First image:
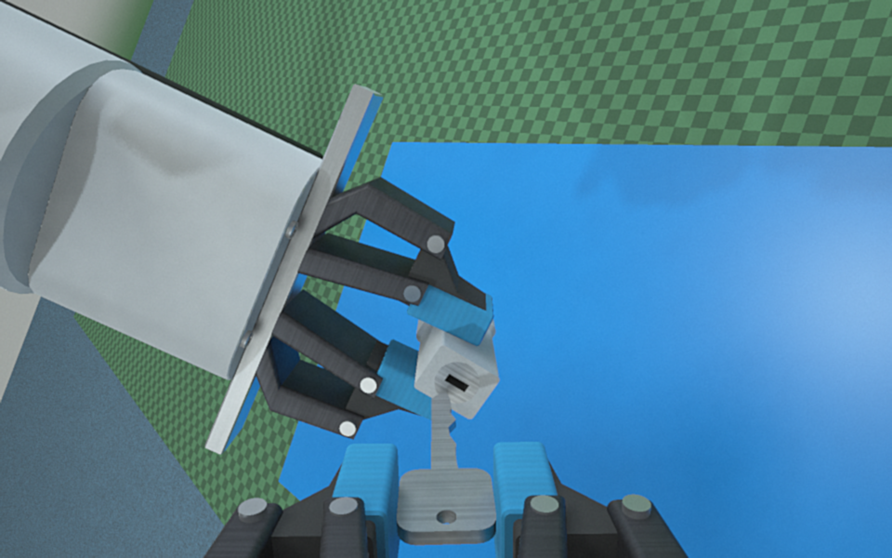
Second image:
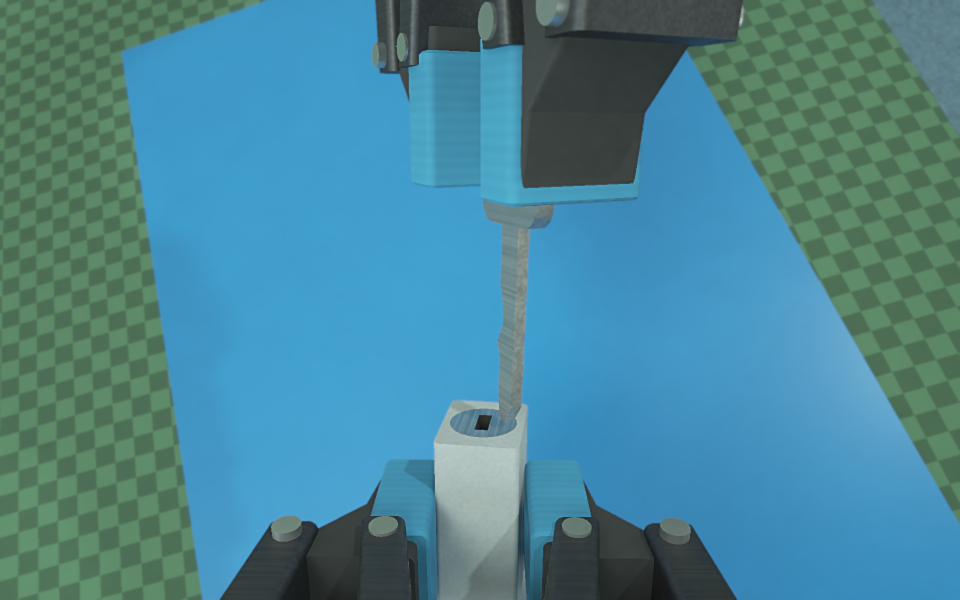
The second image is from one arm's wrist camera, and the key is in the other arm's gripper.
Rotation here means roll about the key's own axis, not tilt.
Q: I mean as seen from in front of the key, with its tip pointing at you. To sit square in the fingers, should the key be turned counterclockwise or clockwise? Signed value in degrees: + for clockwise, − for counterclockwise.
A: 0.0

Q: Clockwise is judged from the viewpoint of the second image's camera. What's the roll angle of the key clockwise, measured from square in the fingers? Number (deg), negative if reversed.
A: 0.0

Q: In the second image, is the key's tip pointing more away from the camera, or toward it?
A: away
